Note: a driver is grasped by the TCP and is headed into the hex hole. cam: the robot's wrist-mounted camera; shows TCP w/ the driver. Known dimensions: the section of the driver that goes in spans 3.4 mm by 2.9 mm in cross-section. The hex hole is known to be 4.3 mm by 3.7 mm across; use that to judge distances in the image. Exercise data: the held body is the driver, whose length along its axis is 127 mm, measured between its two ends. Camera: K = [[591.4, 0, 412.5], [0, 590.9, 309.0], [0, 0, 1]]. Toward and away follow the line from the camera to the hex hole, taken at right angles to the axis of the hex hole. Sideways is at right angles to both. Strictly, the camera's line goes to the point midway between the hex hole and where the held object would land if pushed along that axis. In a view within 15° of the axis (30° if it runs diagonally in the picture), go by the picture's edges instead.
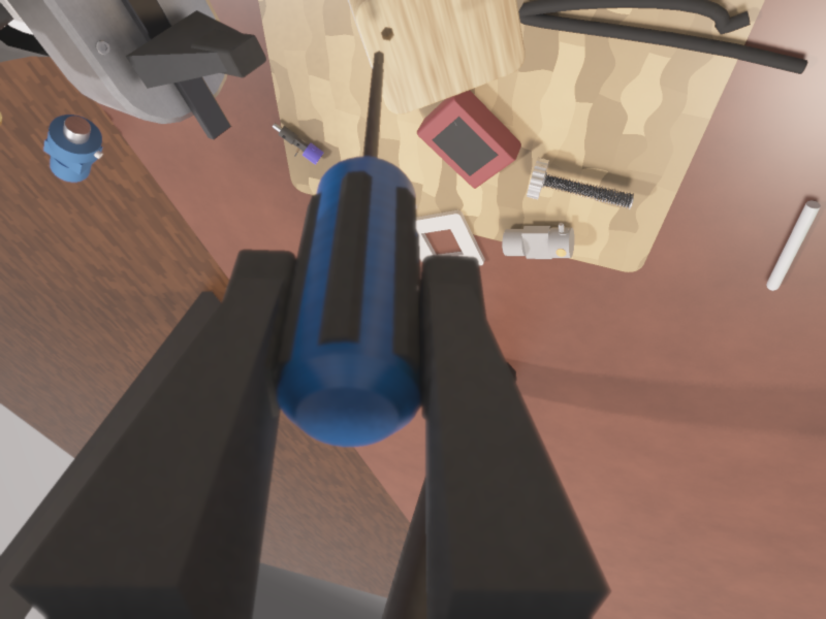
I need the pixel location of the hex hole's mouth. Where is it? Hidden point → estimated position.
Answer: [387, 33]
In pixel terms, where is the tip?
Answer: [379, 55]
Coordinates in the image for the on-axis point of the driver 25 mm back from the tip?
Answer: [375, 93]
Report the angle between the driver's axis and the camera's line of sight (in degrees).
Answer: 21
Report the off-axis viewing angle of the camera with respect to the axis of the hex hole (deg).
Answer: 18
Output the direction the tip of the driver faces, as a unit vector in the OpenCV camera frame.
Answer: [-0.01, -0.70, 0.72]
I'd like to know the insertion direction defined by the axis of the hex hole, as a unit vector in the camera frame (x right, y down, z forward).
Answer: [-0.17, -0.65, 0.74]
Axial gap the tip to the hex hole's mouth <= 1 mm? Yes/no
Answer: No
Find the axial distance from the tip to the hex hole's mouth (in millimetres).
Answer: 11
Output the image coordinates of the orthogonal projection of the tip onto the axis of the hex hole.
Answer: [393, 45]
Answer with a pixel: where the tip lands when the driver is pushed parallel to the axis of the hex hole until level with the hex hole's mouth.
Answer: [374, 43]
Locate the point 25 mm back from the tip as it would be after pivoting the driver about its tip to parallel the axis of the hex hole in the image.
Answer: [391, 88]
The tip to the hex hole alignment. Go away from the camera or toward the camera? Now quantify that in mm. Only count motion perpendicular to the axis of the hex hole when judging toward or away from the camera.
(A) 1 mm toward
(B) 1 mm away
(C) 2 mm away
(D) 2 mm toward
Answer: A
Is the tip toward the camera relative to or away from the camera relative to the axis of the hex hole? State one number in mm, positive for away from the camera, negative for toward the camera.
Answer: 1
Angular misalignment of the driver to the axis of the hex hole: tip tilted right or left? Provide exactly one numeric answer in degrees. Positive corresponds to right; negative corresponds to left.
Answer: 10
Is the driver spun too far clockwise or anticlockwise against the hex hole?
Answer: clockwise
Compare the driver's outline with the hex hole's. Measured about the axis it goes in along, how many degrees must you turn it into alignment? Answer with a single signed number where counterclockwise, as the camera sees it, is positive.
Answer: +20 degrees
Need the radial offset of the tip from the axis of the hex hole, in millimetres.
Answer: 5
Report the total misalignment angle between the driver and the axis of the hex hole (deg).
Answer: 10
